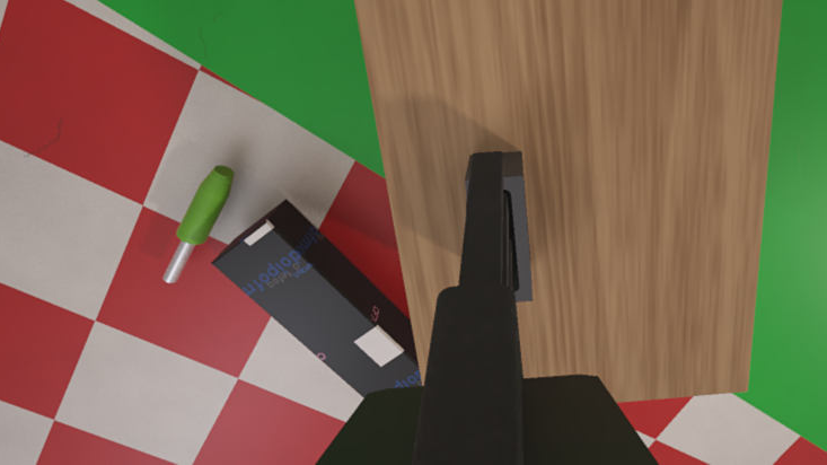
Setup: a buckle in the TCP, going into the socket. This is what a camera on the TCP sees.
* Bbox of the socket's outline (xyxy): [479, 189, 520, 294]
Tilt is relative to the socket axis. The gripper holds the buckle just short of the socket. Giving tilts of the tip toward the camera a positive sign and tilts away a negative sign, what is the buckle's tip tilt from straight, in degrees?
+10°
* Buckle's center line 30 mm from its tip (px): (486, 375)
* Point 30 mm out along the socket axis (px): (495, 362)
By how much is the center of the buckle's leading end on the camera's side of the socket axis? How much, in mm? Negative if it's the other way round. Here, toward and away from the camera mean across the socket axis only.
13
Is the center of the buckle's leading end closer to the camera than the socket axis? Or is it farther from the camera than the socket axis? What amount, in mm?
Closer, 13 mm
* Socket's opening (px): (500, 243)
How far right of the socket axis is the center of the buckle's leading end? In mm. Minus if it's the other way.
-2
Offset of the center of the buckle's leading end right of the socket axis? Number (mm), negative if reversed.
-2
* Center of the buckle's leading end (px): (493, 203)
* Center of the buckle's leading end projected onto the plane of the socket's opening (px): (495, 172)
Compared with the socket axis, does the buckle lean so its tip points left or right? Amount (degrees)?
Left, 1 degree
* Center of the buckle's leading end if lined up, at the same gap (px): (498, 281)
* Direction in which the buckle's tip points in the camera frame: [-0.05, -0.51, 0.86]
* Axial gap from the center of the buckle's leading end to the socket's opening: 12 mm
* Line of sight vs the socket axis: 29 degrees
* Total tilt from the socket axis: 10 degrees
